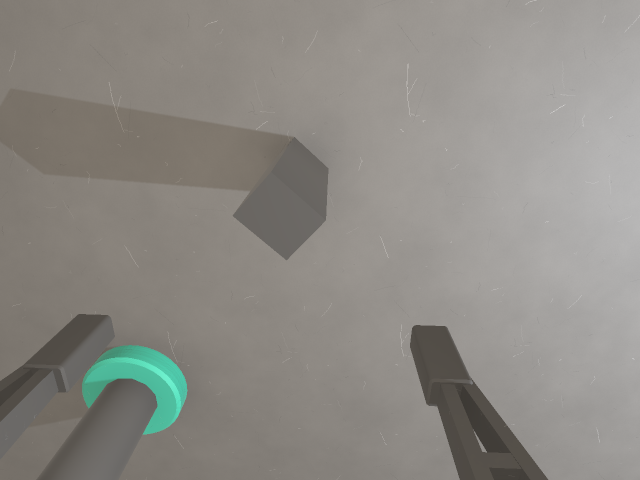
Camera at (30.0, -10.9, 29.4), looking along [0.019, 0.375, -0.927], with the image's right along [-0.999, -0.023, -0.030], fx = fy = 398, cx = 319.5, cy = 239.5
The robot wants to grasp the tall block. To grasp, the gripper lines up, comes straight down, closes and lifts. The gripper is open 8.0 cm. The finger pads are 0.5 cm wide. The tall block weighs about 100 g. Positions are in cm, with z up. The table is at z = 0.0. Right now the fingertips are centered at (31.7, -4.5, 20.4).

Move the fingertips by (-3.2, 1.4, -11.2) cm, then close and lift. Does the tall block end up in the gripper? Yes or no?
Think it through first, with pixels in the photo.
Open fingertips: (281, 232) and (429, 236)
Their height above the table: 9.2 cm
Way in: a finger hits the tall block at (273, 244).
Answer: No

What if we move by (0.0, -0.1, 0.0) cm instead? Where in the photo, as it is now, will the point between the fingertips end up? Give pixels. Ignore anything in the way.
(261, 327)

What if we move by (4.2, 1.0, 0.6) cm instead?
(101, 370)

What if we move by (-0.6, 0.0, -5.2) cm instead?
(298, 253)

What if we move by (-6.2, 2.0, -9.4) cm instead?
(416, 260)

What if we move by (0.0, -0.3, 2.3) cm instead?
(242, 386)

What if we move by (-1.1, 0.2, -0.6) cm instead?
(301, 328)

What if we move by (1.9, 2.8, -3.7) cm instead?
(229, 333)

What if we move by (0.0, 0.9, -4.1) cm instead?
(280, 286)
